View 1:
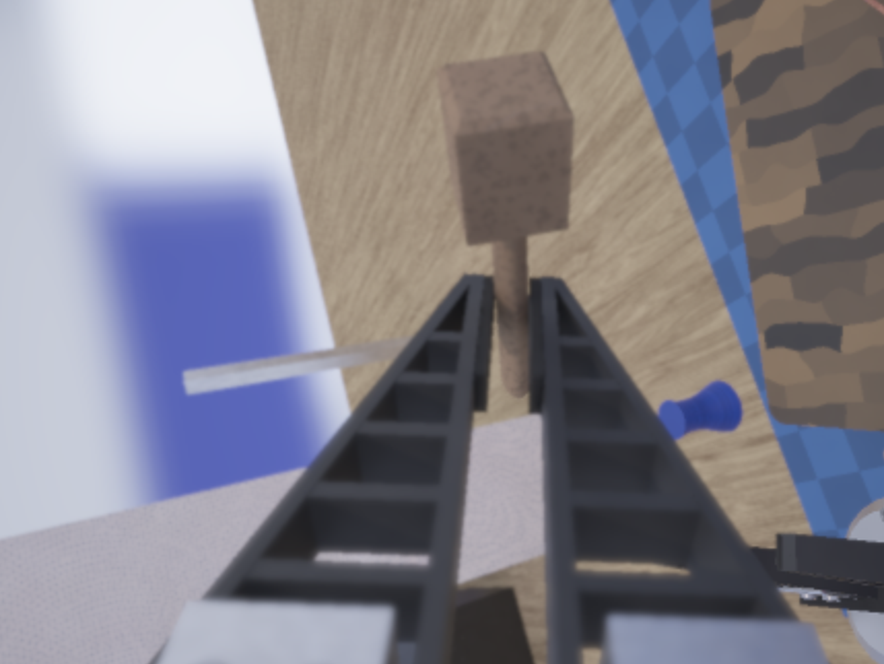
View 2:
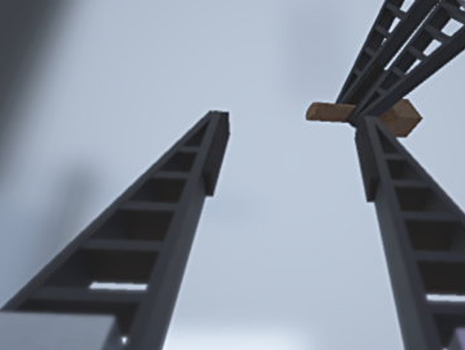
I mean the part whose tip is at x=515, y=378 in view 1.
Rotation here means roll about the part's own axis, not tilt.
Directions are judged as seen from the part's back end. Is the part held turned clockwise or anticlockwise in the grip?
anticlockwise
